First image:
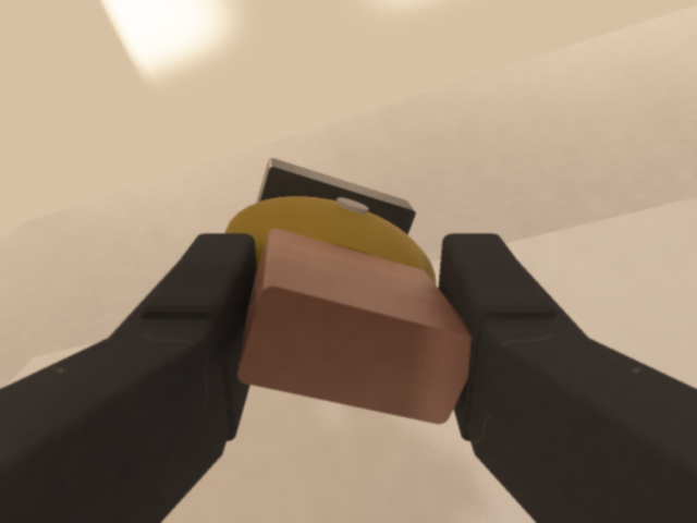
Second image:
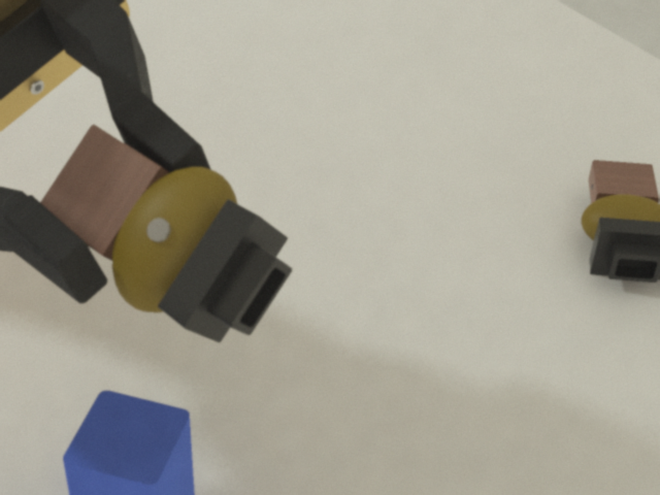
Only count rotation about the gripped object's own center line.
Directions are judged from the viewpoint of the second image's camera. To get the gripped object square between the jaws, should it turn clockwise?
Yes
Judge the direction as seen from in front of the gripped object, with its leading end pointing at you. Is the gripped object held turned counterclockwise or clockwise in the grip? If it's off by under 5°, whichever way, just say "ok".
Counterclockwise
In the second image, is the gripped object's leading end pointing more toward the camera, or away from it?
Toward
